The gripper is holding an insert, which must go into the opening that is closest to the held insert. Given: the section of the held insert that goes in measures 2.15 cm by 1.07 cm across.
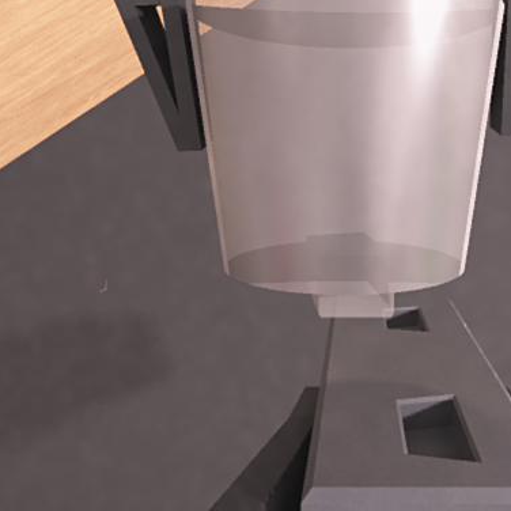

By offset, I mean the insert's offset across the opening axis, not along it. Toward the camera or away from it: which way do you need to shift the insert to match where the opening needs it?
Away

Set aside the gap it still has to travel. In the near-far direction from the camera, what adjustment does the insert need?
Move it farther from the camera.

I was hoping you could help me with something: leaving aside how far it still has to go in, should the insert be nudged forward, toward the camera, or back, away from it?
back

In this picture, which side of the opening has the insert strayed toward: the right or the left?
It has strayed toward the left.

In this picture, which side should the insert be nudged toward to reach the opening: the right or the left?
It should be nudged toward the right.

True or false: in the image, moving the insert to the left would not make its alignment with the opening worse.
False
